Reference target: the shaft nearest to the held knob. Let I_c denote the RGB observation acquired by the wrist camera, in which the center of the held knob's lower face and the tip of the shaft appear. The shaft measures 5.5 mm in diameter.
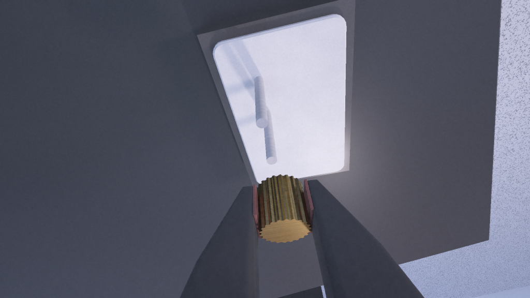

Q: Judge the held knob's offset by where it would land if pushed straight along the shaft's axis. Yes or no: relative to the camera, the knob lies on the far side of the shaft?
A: No
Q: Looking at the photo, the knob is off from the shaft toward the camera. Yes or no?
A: Yes
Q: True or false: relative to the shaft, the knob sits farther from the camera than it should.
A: False
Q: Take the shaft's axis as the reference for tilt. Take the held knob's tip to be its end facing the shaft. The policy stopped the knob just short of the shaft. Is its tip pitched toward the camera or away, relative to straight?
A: Its tip is pitched toward the camera.
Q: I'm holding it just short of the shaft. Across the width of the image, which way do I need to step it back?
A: To the left.
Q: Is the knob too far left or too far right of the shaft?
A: right
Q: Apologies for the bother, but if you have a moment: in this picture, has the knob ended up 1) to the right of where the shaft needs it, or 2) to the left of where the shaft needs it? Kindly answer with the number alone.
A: 1
